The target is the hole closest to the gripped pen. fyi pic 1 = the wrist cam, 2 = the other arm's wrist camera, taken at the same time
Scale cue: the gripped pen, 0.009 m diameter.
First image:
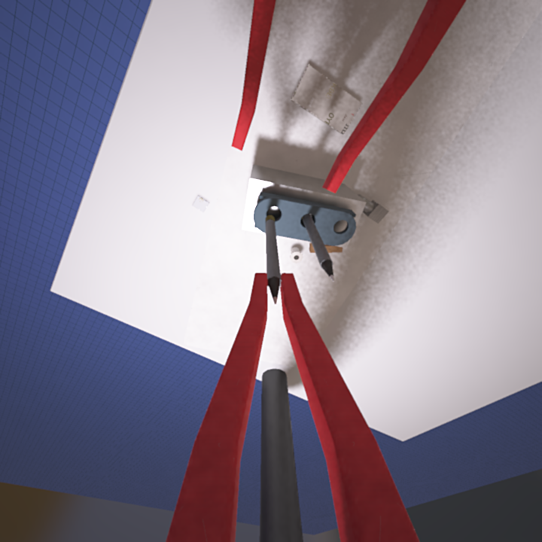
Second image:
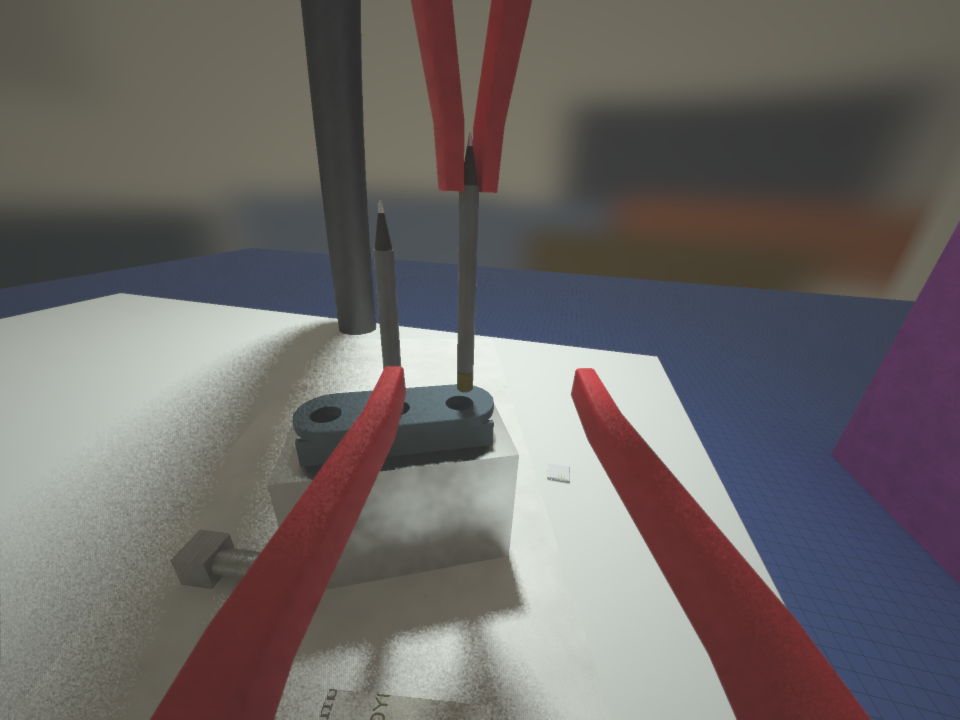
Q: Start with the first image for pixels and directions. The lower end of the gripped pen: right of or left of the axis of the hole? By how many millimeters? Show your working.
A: Leading end at [269, 219], hole at [273, 214]
Gap along the axis ≈ 6.4 mm
Pushed straight in, it lands at [269, 216]
Its miss has a component of 4.4 px left
Scale that way ≈ 1.02 px/mm
Offset = 4.4 / 1.02 = 4.3 mm
Final answer: Left, 4.3 mm
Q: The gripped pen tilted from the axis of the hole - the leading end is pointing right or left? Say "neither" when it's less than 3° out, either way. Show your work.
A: Leading end at [269, 219]
50 mm back along its center line: [271, 242]
If it were straight, that would be at [271, 242]
The difference has a component of 0.0 px right
At about 1.27 px/mm, that's 0.0 / 1.27 = 0.0 mm
Its rear end leans asin(0.0 / 50) = 0° that way
Final answer: neither
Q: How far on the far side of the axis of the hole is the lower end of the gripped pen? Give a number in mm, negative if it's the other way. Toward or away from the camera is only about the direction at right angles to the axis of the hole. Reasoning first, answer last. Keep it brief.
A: The first image: leading end at [269, 219], hole at [273, 214]
The second image: leading end at [464, 389], hole at [459, 402]
Let g be the gap along the axis, d the offset away from the first image's camera, and s the offset to the right in the first image
s ≈ -4.3 mm
In the first image it looks 4.0 mm out along the axis: 0.35 g + 0.94 d + 0.02 s = 4.0
In the second image it looks 7.4 mm out along the axis: 0.85 g + 0.47 d - 0.24 s = 7.4
Solving: g = 6.4 mm, d = 2.0 mm
Final answer: 2.0
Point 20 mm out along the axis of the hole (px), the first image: [274, 222]
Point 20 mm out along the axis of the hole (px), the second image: [459, 370]
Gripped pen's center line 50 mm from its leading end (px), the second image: [466, 302]
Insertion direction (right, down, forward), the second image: [-0.04, 0.91, 0.42]
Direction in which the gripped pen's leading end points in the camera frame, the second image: [-0.04, 0.91, 0.42]
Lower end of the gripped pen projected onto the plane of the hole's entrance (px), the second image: [464, 399]
